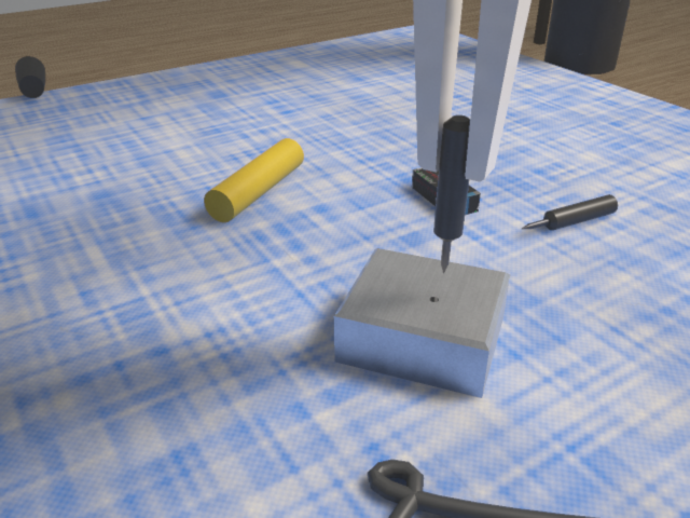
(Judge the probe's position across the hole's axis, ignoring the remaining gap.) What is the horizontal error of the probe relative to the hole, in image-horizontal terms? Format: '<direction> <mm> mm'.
right 2.3 mm
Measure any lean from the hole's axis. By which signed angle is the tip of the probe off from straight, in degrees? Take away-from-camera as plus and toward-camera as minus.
+2°
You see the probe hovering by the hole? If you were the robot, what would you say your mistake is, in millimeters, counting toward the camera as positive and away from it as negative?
-1.8 mm
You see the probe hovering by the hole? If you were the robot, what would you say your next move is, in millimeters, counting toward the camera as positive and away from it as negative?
+1.8 mm
